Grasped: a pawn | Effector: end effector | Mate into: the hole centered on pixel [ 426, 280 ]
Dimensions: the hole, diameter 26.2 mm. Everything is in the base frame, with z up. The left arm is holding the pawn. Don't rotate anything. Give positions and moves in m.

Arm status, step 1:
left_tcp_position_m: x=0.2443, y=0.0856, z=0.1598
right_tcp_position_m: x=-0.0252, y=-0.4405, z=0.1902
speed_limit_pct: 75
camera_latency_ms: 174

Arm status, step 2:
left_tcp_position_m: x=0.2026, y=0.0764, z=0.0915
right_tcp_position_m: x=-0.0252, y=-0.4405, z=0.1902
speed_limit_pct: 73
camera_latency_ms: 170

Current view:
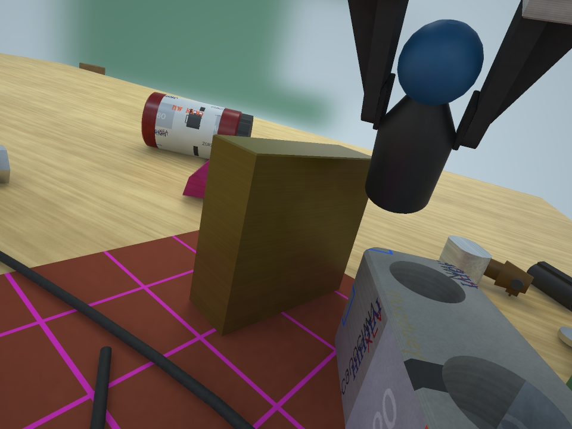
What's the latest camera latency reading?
170 ms
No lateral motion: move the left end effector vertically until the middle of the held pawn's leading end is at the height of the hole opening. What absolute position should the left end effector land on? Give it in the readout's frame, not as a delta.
x=0.2026, y=0.0764, z=0.0688
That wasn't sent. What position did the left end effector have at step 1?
x=0.2443, y=0.0856, z=0.1598
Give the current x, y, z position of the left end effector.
x=0.2026, y=0.0764, z=0.0915
